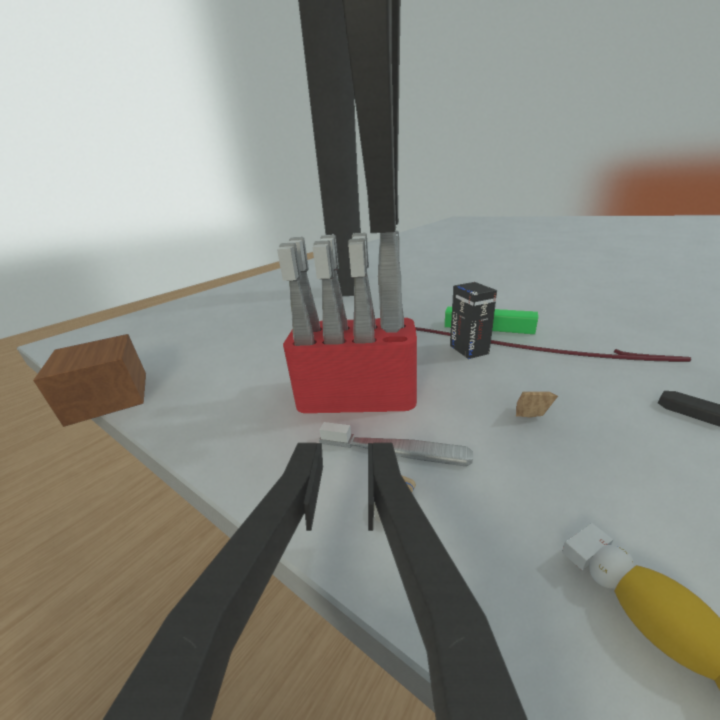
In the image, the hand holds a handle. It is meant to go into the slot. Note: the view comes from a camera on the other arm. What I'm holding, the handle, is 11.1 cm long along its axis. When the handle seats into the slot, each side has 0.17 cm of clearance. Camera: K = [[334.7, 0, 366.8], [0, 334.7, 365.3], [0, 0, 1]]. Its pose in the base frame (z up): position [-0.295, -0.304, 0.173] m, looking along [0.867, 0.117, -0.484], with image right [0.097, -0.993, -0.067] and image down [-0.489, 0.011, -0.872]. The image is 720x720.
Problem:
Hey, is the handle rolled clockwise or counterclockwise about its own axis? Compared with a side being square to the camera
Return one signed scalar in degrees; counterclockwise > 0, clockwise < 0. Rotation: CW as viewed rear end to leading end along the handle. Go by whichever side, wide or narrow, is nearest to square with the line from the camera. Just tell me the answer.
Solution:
-3

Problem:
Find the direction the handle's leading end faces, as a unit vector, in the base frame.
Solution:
[0.03, -0.01, -1.00]

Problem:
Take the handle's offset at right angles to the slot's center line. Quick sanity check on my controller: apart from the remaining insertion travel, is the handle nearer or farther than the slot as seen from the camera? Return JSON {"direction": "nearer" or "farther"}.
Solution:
{"direction": "nearer"}

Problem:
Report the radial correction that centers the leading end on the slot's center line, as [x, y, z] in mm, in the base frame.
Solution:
[4.9, -2.1, 0.0]

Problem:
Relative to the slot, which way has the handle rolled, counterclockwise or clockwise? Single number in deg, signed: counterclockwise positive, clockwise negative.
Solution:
-3
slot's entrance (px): [395, 339]
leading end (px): [391, 331]
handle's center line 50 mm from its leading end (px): [388, 264]
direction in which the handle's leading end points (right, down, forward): [0.08, 0.86, 0.51]
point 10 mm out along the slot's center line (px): [394, 327]

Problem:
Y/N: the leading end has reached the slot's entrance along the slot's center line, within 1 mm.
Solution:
no
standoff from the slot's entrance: 8.9 mm
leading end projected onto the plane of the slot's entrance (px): [392, 341]
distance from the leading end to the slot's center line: 5.3 mm
